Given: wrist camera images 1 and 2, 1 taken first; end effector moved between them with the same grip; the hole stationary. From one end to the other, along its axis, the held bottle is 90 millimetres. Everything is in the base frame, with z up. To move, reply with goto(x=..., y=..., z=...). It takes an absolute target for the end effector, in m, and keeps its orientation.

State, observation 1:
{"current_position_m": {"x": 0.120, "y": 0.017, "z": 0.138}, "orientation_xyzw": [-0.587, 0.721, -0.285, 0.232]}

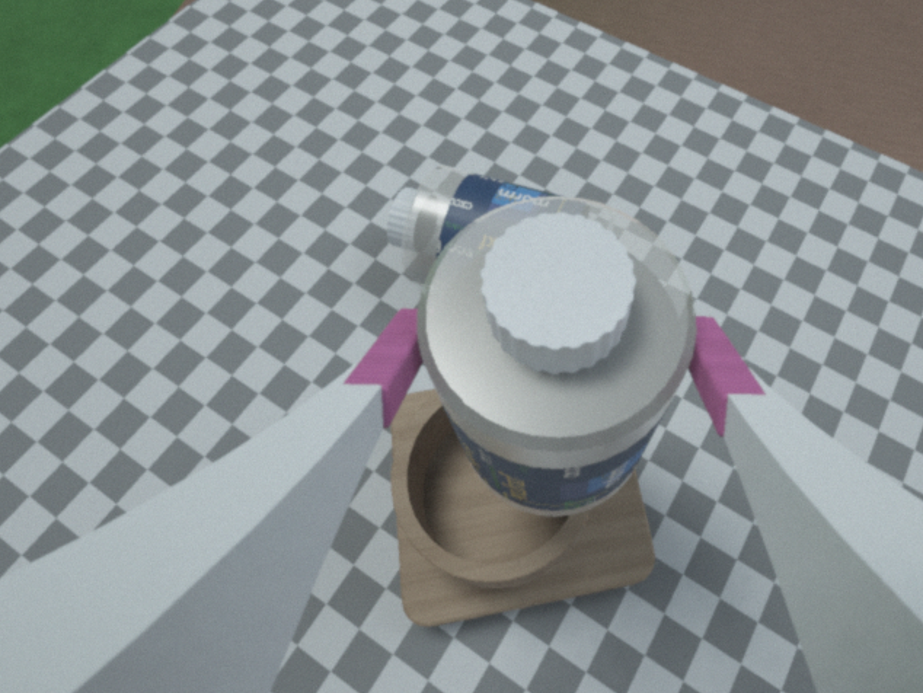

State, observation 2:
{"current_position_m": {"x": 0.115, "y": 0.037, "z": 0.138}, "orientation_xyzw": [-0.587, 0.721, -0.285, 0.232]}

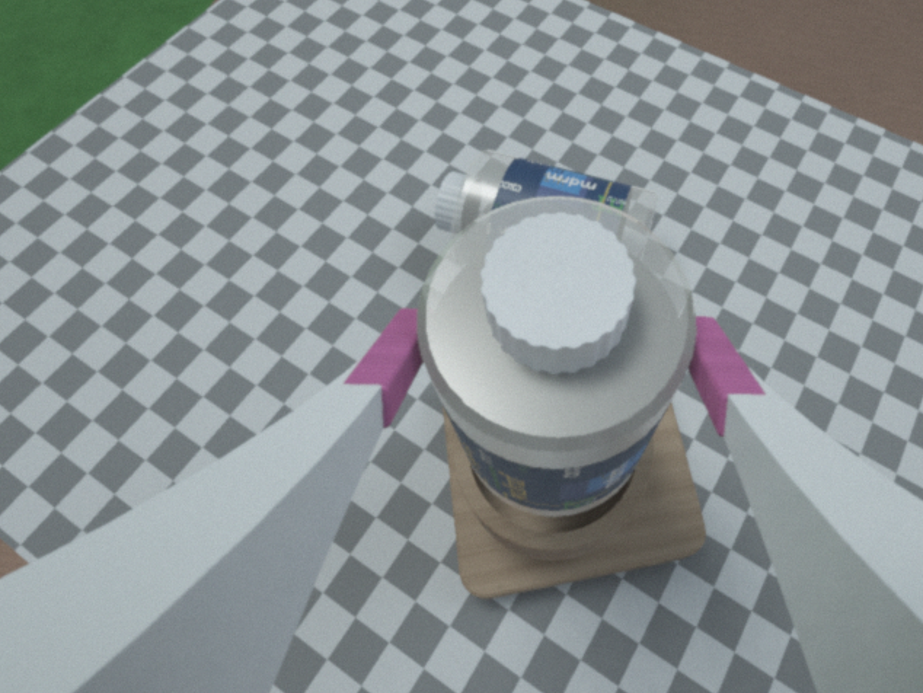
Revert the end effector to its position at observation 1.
goto(x=0.120, y=0.017, z=0.138)
